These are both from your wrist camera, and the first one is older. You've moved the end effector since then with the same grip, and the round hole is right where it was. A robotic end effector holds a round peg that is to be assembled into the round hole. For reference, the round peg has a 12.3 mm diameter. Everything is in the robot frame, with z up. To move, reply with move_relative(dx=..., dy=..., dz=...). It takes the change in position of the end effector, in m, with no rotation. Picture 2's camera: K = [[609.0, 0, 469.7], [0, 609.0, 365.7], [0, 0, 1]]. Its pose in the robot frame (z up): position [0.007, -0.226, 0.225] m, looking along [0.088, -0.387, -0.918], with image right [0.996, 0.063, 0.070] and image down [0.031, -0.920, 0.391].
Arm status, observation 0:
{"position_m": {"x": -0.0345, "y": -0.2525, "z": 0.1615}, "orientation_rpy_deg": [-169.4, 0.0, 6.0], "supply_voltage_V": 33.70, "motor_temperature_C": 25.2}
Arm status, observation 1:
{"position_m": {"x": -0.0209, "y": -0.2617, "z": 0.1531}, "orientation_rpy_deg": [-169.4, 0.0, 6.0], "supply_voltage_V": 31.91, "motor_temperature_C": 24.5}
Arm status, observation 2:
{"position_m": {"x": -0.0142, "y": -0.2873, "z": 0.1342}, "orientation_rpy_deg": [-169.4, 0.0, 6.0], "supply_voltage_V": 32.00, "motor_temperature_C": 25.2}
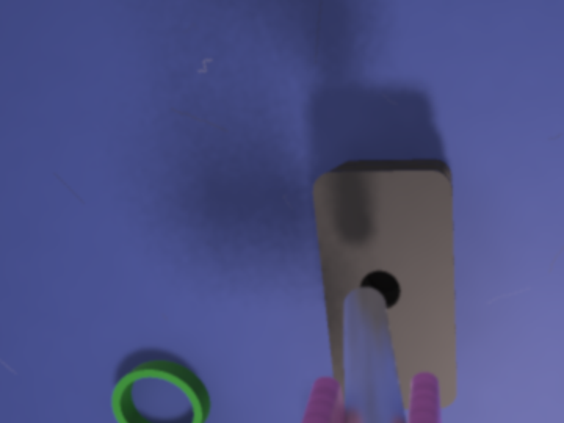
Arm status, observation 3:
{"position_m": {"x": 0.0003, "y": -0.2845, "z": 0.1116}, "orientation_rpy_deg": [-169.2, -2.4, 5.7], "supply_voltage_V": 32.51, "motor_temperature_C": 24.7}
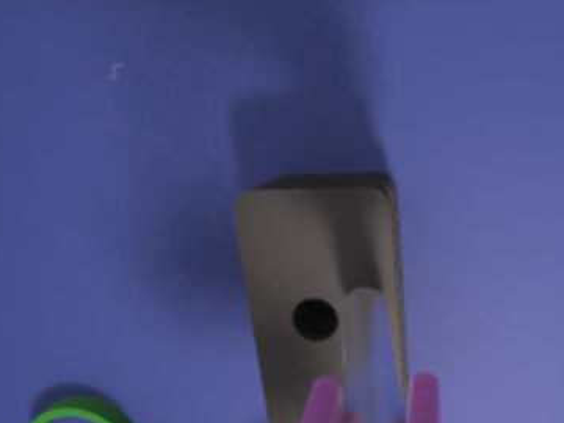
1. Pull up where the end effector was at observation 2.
{"x": -0.0142, "y": -0.2873, "z": 0.1342}
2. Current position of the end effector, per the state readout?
{"x": 0.0003, "y": -0.2845, "z": 0.1116}
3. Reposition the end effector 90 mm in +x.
move_relative(dx=0.0900, dy=0.0000, dz=0.0000)
